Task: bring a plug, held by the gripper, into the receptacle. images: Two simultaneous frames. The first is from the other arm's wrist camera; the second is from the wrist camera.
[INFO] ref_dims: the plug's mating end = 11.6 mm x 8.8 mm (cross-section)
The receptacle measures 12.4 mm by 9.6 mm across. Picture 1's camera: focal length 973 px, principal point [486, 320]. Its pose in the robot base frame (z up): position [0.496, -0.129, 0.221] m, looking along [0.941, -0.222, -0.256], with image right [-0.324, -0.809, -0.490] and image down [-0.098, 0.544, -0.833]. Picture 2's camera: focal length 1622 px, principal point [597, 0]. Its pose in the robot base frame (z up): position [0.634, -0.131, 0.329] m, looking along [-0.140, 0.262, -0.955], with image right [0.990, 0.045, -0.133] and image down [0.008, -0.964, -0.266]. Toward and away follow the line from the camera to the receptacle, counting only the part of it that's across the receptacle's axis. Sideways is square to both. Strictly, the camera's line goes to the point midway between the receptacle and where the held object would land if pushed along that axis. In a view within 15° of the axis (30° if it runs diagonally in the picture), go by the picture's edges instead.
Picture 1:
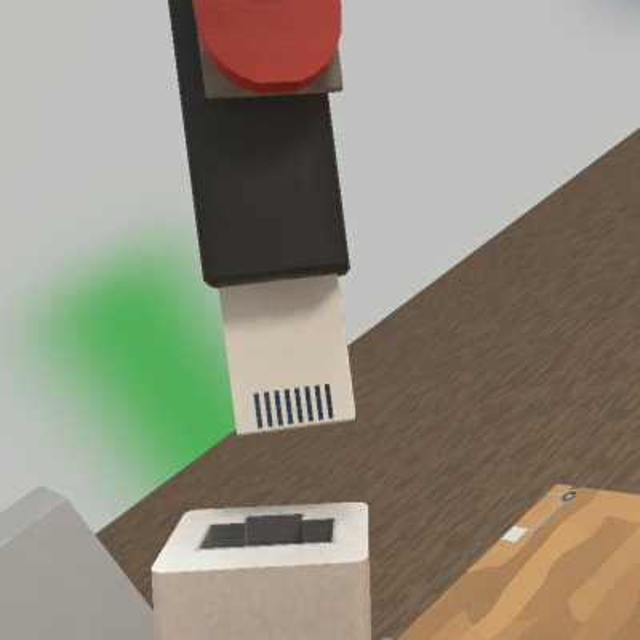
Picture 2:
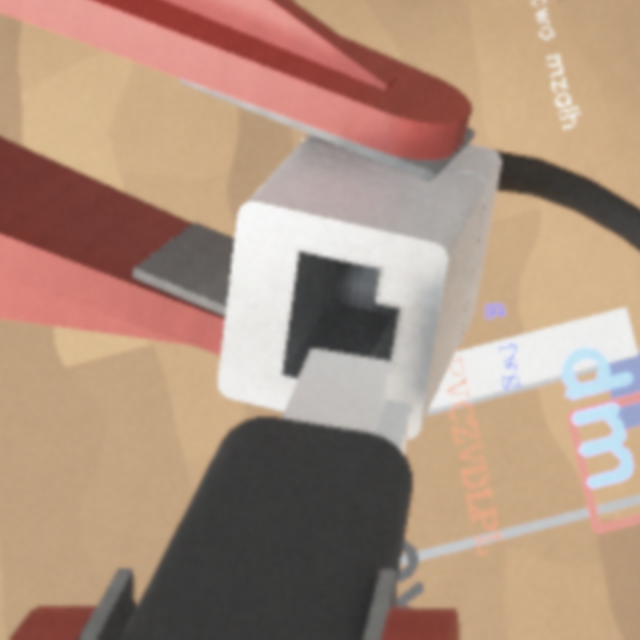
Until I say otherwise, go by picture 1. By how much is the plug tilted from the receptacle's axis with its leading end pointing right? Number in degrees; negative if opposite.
5.0
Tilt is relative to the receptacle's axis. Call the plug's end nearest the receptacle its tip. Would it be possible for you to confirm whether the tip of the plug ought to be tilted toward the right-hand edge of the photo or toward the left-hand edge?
It ought to be tilted toward the left-hand edge.
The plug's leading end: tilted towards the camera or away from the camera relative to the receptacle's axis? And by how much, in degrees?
towards, 7.3°
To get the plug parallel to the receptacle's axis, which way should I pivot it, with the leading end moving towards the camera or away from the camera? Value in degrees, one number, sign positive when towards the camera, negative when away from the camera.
-7.3
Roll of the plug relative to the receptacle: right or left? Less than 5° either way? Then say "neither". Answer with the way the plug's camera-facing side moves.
neither
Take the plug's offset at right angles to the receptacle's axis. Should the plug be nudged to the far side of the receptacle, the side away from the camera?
No
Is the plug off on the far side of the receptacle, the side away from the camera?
Yes
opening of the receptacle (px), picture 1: [269, 533]
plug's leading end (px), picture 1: [298, 425]
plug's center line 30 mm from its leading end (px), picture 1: [262, 135]
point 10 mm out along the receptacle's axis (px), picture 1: [265, 434]
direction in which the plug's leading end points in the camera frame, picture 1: [0.12, 0.99, 0.00]
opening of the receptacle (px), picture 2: [330, 322]
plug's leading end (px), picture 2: [342, 419]
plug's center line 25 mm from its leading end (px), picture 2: [282, 585]
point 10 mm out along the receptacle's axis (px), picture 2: [294, 377]
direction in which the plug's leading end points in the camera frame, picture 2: [0.00, -0.19, 0.98]
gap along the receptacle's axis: 9.8 mm
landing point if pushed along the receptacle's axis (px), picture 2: [374, 362]
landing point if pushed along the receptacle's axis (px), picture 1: [302, 518]
